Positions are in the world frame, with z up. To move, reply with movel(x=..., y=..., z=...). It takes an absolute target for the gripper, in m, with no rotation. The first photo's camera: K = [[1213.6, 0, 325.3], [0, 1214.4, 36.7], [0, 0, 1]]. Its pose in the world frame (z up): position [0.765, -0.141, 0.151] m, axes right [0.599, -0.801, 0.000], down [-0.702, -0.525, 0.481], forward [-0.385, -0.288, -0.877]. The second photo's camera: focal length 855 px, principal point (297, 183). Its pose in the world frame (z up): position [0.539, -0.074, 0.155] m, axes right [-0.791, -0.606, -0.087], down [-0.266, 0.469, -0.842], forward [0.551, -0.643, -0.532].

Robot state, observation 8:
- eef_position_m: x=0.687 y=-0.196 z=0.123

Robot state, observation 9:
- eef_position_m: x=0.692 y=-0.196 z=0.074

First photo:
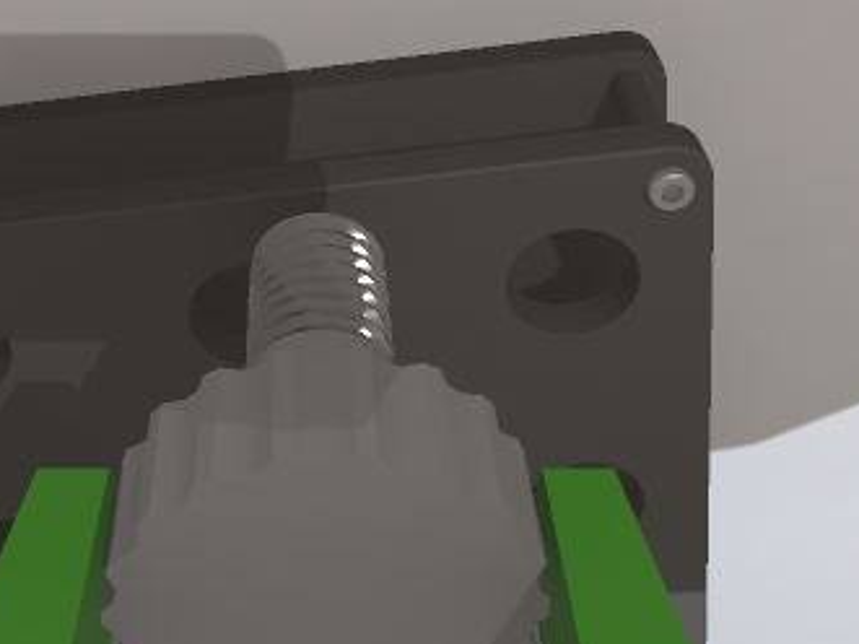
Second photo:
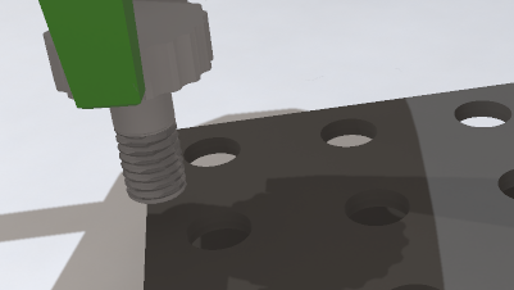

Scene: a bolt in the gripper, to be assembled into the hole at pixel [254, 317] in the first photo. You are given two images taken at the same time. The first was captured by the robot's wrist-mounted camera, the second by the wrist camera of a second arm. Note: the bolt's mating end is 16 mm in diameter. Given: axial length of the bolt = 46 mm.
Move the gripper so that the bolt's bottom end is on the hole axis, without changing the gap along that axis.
movel(x=0.674, y=-0.199, z=0.074)
